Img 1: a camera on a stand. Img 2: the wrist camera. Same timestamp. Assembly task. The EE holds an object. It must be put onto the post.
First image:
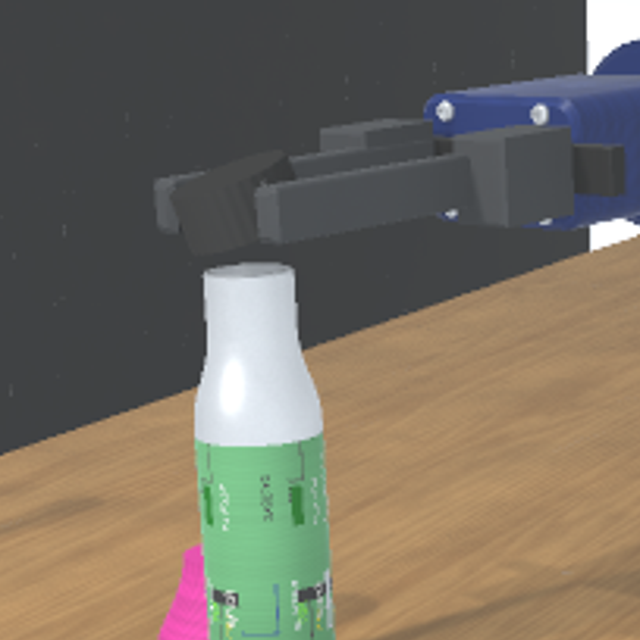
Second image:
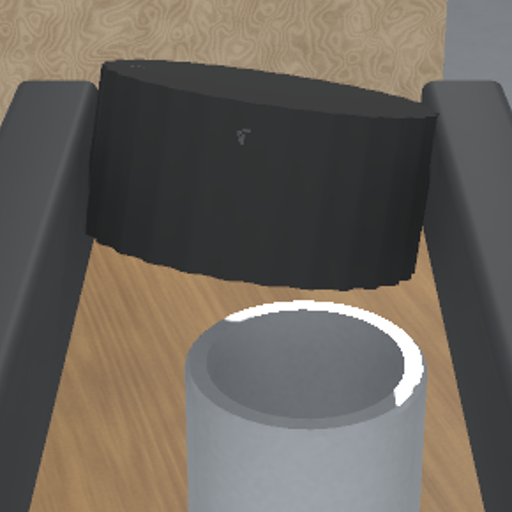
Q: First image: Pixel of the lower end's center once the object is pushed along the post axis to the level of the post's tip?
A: (253, 273)

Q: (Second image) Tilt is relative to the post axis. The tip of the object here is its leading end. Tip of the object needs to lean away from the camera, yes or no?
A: Yes

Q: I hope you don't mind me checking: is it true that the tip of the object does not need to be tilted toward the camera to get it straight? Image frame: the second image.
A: Yes

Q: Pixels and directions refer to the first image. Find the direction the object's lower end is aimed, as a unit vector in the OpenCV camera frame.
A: [0.33, 0.87, 0.38]

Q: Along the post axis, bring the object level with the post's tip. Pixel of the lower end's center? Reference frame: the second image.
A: (249, 343)

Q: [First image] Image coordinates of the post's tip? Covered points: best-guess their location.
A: (248, 270)

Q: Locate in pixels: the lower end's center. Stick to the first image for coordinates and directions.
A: (250, 230)

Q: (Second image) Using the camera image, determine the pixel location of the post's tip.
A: (305, 360)

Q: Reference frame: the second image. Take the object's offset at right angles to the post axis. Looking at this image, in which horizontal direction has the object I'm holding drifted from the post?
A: To the left.

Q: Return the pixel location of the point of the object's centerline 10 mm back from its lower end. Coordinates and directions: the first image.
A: (234, 190)

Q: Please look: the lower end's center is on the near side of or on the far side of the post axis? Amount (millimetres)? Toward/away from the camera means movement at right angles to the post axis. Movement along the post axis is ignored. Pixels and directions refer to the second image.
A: Far side, 3 mm

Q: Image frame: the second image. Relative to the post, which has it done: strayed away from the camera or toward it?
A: away

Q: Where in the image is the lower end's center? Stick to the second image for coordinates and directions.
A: (248, 244)

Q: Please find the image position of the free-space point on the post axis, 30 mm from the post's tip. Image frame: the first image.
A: (239, 143)

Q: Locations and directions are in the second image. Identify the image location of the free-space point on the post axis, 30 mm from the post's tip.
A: (310, 45)

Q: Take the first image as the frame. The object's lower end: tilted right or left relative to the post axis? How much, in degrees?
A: Right, 18°

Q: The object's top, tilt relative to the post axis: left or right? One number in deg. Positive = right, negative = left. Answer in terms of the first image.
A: -18
